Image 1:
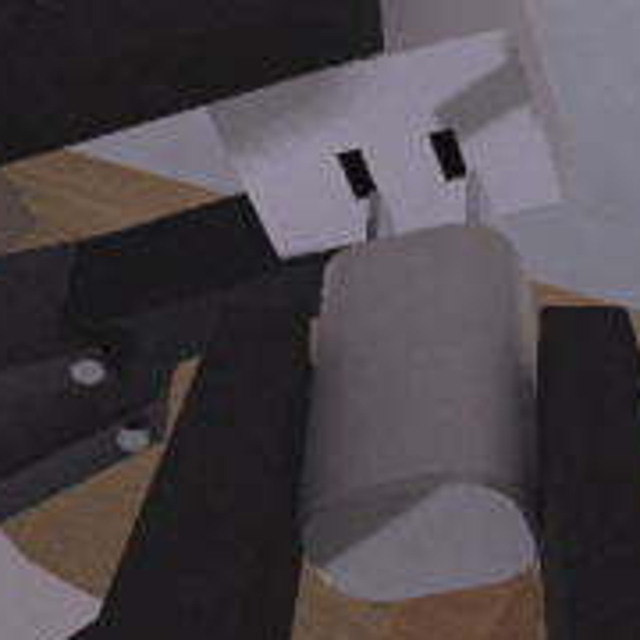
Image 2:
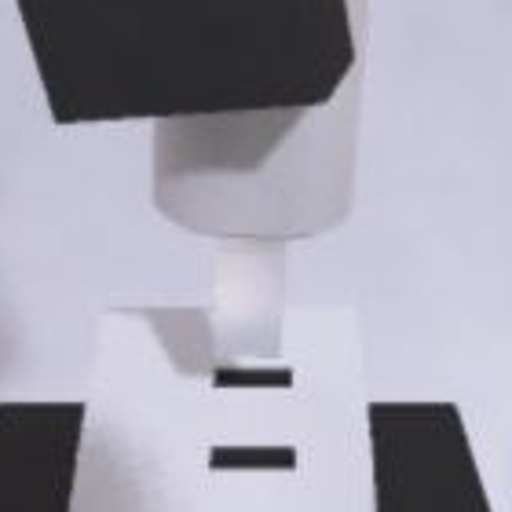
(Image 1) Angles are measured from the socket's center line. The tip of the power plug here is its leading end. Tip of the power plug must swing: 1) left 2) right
2
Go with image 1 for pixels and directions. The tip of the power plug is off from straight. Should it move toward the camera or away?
away
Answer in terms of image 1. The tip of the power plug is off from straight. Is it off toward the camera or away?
toward
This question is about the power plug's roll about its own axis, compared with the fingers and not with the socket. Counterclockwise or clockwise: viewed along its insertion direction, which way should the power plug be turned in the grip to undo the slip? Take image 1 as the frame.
It should be turned clockwise in the grip.
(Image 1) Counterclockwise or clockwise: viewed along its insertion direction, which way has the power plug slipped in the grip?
It has slipped counterclockwise in the grip.
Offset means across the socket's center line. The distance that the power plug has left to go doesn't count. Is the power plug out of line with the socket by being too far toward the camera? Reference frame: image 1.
Yes
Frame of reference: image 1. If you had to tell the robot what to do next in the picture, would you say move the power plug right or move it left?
I'd say move it left.
